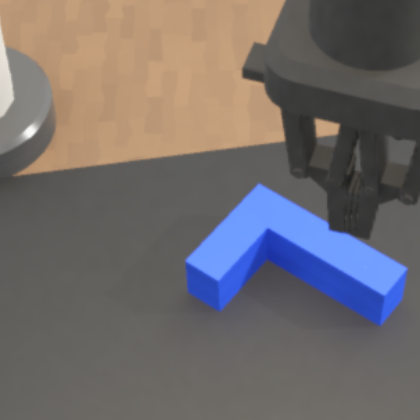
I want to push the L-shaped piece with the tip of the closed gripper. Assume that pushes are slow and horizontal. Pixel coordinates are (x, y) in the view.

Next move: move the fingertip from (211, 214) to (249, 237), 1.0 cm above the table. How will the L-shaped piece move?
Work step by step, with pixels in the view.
In the view, it goes mostly right.
The center of mass is at (290, 256).
The push's line passes through the center of mass.
Pushing right, through the center of mass, slides it with almost no turn.
Answer: It slides along with almost no turn.
